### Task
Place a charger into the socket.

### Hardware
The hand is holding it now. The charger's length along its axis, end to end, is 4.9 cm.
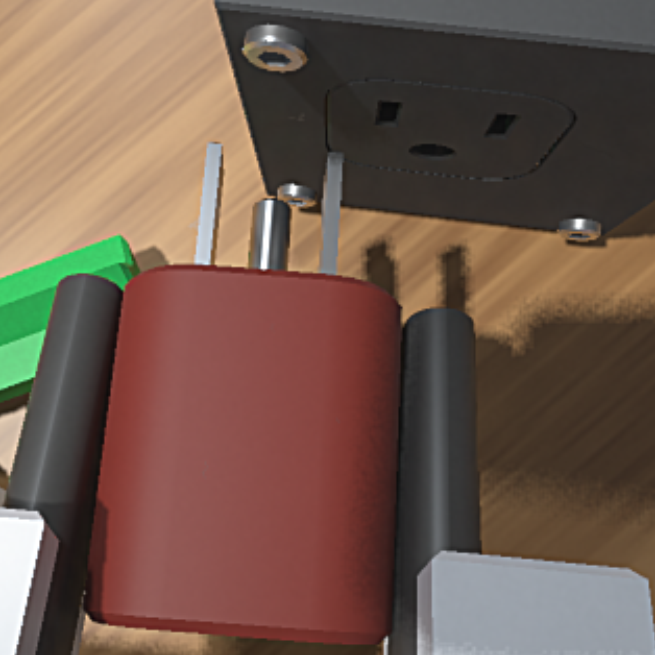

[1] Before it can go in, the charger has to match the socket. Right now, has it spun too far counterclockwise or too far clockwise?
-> clockwise
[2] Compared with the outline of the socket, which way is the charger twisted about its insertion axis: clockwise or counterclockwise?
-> It's twisted clockwise.
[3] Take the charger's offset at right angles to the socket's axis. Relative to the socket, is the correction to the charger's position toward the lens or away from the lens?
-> Away from the lens
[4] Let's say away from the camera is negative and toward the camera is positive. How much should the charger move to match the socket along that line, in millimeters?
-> -4.4 mm
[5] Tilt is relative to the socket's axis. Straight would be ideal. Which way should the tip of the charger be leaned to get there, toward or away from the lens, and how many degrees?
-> Toward the lens, 11°
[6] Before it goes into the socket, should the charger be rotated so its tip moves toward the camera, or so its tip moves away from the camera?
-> It should be rotated so its tip moves toward the camera.
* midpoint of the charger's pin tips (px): [273, 182]
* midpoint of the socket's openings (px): [438, 136]
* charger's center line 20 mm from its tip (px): [260, 350]
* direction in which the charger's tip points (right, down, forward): [0.07, -0.96, 0.28]
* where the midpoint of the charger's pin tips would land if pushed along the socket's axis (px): [284, 105]
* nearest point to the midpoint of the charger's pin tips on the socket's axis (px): [429, 211]
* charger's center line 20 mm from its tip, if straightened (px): [249, 355]
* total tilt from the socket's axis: 12 degrees
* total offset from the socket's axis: 18.8 mm
